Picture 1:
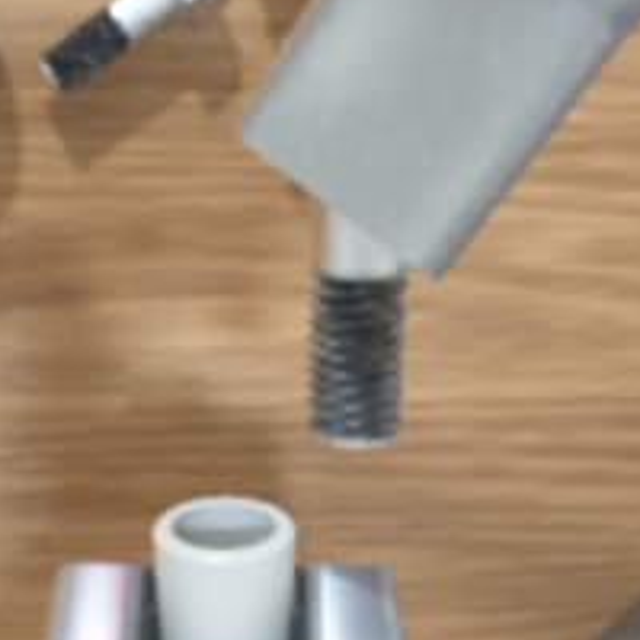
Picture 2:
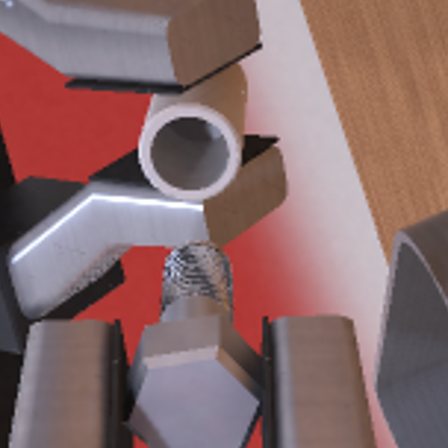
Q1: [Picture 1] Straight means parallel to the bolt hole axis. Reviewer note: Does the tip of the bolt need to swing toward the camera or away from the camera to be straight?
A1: The tip needs to swing 3° away from the camera.
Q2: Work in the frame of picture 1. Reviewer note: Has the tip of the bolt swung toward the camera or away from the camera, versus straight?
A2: The tip has swung 3° toward the camera.
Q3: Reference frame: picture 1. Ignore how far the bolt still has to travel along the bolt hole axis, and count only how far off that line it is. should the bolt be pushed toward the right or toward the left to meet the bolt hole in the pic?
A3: toward the left
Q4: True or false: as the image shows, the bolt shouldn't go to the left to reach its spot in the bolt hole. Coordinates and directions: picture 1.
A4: False
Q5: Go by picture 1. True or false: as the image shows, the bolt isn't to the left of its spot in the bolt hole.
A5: True
